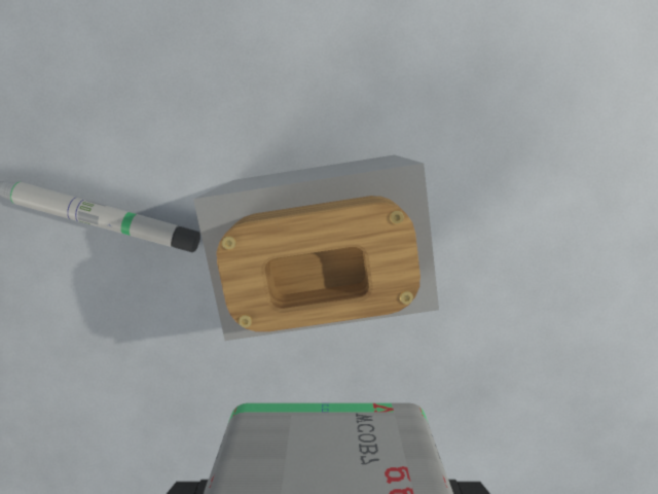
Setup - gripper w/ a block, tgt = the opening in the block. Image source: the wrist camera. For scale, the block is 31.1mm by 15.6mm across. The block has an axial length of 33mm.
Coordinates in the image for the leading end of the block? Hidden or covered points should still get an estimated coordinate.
(328, 443)
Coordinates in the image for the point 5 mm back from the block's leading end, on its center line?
(328, 464)
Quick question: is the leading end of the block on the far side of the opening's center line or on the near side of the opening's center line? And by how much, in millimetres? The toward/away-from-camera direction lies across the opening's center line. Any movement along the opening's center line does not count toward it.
3.2 mm to the far side
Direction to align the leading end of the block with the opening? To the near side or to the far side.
Near side
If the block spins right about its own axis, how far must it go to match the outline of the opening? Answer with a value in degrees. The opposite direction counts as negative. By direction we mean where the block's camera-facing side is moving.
-9
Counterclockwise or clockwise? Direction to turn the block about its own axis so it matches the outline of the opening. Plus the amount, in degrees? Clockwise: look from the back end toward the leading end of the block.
9° counterclockwise
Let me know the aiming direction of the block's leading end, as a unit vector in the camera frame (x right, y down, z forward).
[0.00, -0.23, 0.97]
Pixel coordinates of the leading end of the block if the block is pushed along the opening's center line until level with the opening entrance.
(327, 288)
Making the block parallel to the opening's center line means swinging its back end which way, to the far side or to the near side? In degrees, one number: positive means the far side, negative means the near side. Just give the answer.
0
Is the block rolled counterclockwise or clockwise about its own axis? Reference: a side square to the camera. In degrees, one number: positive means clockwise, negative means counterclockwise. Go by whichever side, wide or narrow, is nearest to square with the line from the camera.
0
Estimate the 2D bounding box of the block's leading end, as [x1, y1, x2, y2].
[235, 404, 420, 480]
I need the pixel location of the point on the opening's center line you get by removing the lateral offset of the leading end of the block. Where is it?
(307, 425)
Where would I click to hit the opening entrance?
(317, 279)
